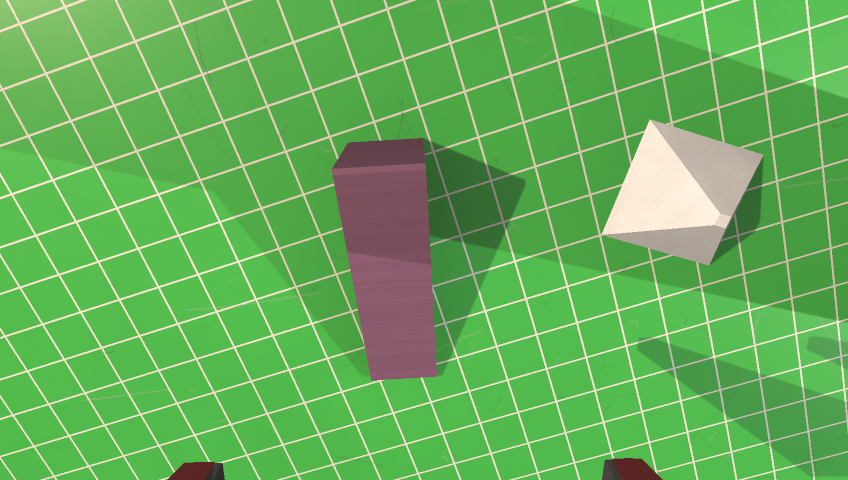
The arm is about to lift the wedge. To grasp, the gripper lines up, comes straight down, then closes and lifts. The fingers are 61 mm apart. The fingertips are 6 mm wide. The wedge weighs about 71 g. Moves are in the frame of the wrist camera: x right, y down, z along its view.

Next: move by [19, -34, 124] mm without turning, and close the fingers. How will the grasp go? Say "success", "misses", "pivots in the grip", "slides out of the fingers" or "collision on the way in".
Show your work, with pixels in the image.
Open fingertips: [389, 250] and [551, 250]
Their height above the table: 22 mm
Way in: a finger hits the wedge at [371, 255].
Answer: collision on the way in

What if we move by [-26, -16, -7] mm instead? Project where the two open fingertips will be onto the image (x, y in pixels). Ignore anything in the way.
[33, 386] and [442, 383]

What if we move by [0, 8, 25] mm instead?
[266, 467] and [564, 464]

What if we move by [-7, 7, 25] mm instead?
[235, 460] and [532, 457]
